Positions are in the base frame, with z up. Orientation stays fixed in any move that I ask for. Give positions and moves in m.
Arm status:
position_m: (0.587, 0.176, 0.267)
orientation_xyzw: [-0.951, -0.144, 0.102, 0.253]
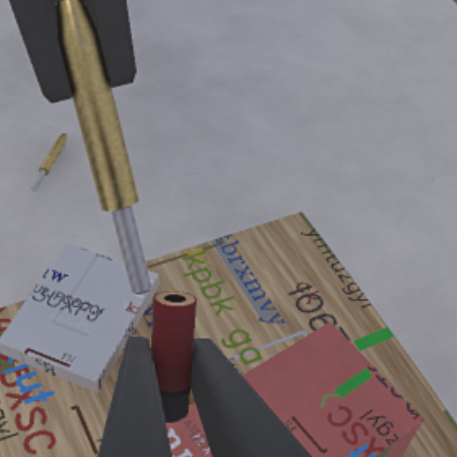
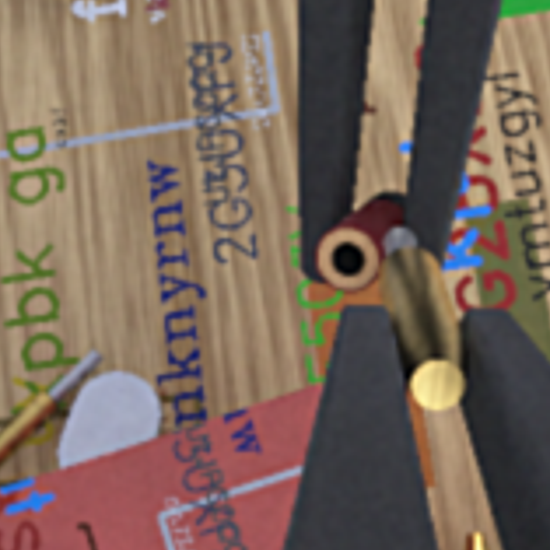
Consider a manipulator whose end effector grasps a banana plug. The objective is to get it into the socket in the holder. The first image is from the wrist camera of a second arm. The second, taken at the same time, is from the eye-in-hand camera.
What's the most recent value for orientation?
[-0.951, -0.144, 0.102, 0.253]
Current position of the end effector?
(0.587, 0.176, 0.267)
